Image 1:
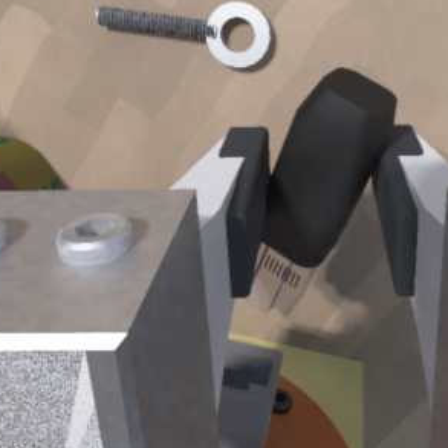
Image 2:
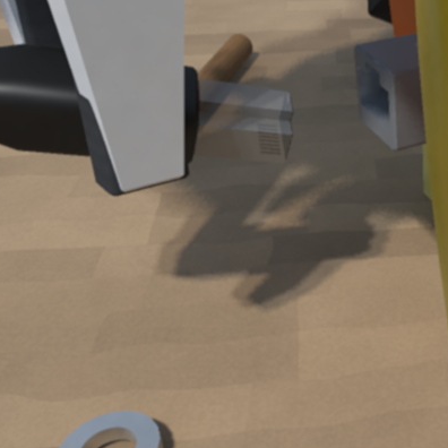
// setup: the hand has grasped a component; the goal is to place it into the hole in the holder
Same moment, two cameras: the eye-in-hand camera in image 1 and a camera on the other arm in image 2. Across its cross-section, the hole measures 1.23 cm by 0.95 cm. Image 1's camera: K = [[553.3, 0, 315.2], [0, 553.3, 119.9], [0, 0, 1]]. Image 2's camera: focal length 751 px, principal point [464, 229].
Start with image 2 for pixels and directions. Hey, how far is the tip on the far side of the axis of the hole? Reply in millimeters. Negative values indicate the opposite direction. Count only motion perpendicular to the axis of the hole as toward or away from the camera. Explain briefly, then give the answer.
Image 2: tip at [285, 126], hole at [373, 98]
Image 1: tip at [269, 289], hole at [239, 366]
Let g be the gap along the axis, d the offset away from image 2's camera, and s the offset downward in image 2
s ≈ 1.3 mm
In image 2 it looks 15.9 mm out along the axis: 0.93 g + 0.37 d = 15.9
In image 1 it looks 3.0 mm across the axis (right is positive): 0.93 d - 0.37 s = 3.0
Solving: g = 15.6 mm, d = 3.7 mm
Final answer: 3.7

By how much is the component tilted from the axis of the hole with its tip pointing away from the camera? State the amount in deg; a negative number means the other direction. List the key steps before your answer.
If it were straight, the component would be seen about 75° from end-on
It's seen about 78° from end-on
Its tail end leans 78 - 75 = 3° away from the camera, so its tip points toward the camera
Final answer: -3

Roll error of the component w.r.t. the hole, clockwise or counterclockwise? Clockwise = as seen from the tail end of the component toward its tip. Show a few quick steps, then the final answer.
Across its tip, its midline runs from [280, 144] to [291, 106]
Matched to the hole, that would run from [281, 149] to [289, 102]
So it's rolled about 18° clockwise
Final answer: clockwise

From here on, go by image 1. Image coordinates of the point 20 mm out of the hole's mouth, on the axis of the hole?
[256, 273]

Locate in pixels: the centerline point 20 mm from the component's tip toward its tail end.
[304, 213]

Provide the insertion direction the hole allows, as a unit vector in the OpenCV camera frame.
[-0.19, 0.95, 0.24]

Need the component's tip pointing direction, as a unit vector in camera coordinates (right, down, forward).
[-0.33, 0.80, 0.50]

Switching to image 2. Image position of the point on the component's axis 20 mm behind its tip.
[161, 112]

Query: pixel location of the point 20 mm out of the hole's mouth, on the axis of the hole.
[264, 123]

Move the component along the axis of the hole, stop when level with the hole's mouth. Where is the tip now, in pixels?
[368, 107]

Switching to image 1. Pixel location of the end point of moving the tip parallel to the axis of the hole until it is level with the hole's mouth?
[256, 359]

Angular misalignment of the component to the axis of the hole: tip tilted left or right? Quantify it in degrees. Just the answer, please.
left, 9 degrees

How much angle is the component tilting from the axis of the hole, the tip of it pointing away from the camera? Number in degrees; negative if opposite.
17

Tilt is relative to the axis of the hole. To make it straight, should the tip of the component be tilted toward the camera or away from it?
The tip should be tilted 17° toward the camera.
